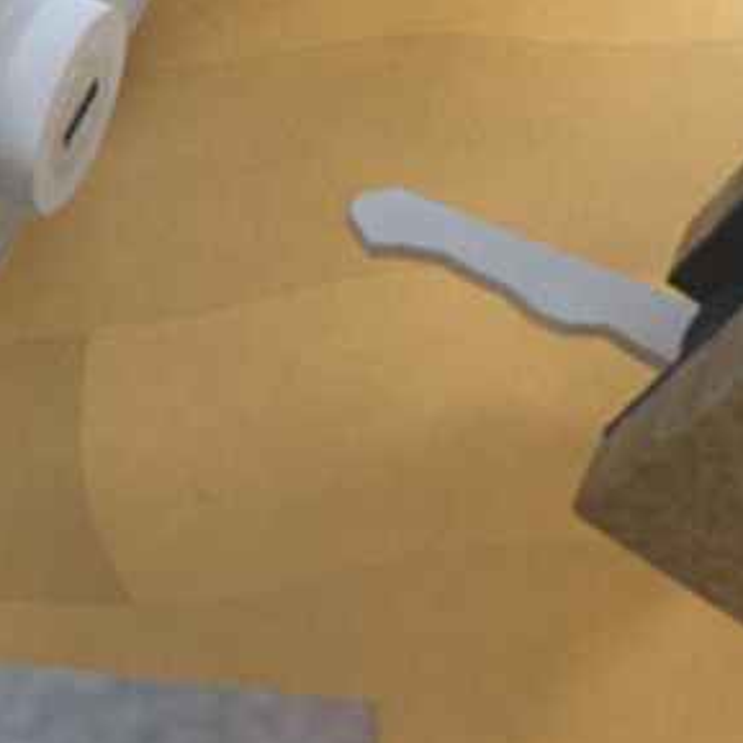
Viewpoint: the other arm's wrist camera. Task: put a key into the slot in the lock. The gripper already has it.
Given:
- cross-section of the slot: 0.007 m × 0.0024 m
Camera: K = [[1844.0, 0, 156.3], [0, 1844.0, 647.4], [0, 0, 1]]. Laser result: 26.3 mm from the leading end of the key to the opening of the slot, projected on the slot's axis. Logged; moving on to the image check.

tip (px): (352, 210)
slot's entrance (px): (80, 113)
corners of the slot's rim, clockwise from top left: (96, 74), (97, 90), (64, 151), (62, 135)
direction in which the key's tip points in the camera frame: [-0.91, -0.40, 0.14]
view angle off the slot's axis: 74°
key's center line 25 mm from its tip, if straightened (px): (623, 318)
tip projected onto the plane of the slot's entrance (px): (79, 101)
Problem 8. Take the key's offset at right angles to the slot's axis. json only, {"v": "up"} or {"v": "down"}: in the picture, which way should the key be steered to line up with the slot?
{"v": "down"}
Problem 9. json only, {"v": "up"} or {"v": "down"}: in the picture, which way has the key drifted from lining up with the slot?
{"v": "up"}
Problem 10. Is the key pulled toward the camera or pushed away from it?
pulled
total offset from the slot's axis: 0.18 cm
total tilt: 0°
